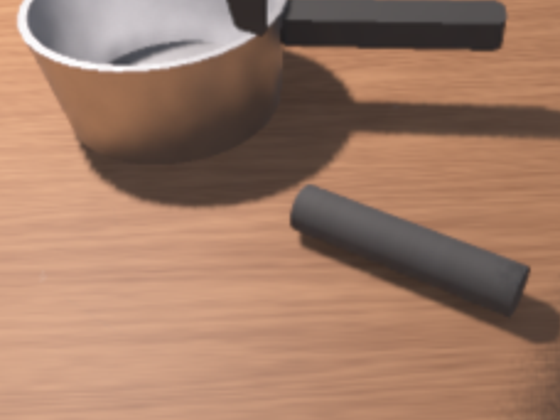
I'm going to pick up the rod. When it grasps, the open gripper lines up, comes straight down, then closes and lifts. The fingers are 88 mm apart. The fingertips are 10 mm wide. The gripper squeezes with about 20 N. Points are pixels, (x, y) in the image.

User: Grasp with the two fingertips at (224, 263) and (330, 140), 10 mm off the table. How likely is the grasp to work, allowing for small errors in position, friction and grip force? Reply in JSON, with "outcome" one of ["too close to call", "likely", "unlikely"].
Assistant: {"outcome": "unlikely"}
